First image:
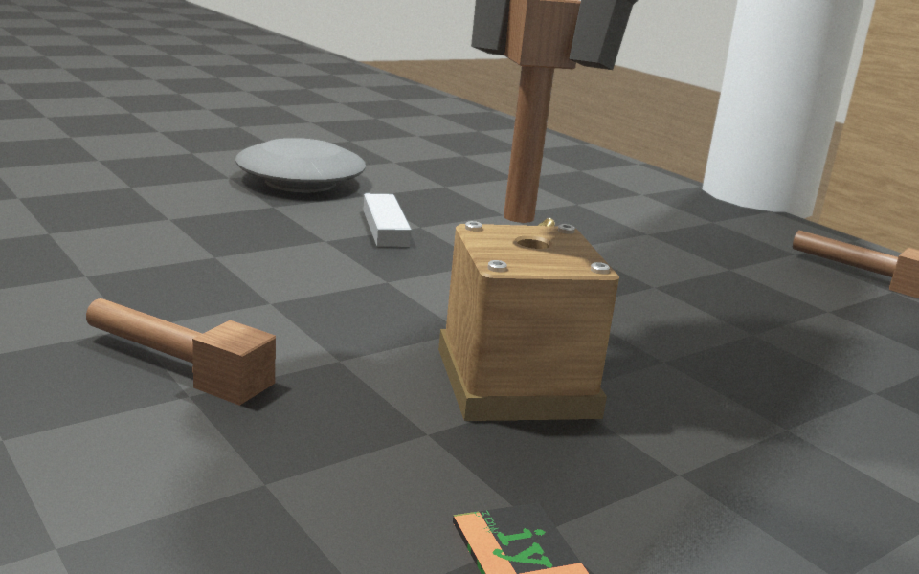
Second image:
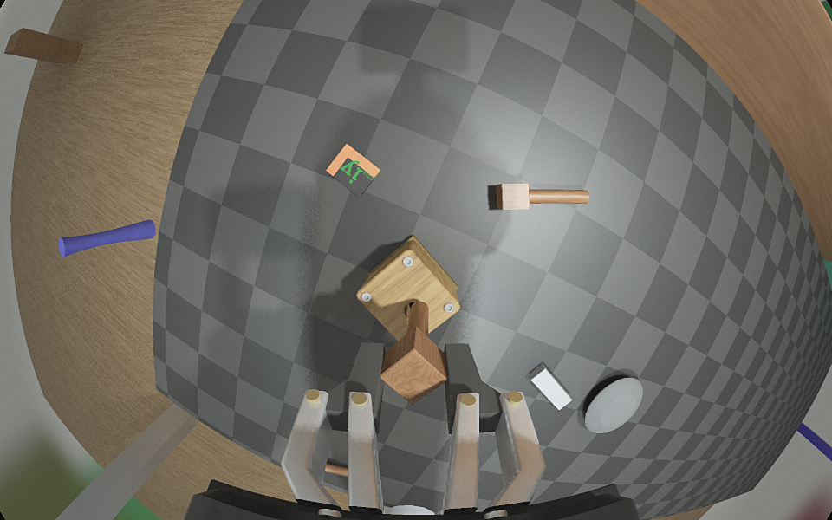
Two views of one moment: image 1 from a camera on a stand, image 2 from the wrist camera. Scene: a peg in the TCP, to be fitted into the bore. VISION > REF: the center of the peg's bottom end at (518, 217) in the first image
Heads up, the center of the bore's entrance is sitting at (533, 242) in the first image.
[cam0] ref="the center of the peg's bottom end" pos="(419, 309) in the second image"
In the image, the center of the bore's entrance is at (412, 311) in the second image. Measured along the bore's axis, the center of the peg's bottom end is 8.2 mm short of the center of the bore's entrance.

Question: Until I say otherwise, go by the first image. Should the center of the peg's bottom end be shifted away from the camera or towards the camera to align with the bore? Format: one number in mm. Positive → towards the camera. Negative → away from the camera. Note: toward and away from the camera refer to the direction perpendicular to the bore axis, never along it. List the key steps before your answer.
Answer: The first image: tip at (518, 217), bore at (533, 242)
The second image: tip at (419, 309), bore at (412, 311)
Let g be the gap along the axis, d the offset away from the first image's camera, and s the offset to the right in the first image
s ≈ -5.6 mm
In the first image it looks 7.1 mm out along the axis: 0.95 g + 0.33 d = 7.1
In the second image it looks -1.5 mm out along the axis: 0.37 g + 0.79 d + 0.49 s = -1.5
Solving: g = 8.3 mm, d = -2.3 mm
=> -2.3
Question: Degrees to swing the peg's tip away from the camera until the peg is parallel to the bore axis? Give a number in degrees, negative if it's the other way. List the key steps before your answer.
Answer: Tip at (518, 217)
50 mm back along its center line: (539, 57)
If it were straight, that would be at (538, 57)
The difference has a component of 0.0 px towards the camera
At about 0.48 px/mm, that's 0.0 / 0.48 = 0.0 mm
Its back end leans asin(0.0 / 50) = 0° that way
=> 0
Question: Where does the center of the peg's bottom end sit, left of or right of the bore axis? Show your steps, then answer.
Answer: Tip at (518, 217), bore at (533, 242)
Gap along the axis ≈ 8.2 mm
Pushed straight in, it lands at (515, 242)
Its miss has a component of 17.7 px left
Scale that way ≈ 3.13 px/mm
Offset = 17.7 / 3.13 = 5.7 mm
=> Left
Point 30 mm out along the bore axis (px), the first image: (545, 151)
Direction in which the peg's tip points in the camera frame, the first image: [-0.10, 0.92, 0.38]
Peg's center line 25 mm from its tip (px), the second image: (418, 328)
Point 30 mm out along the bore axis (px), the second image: (409, 333)
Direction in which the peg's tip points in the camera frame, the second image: [0.05, -0.20, 0.98]
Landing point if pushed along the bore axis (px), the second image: (420, 304)
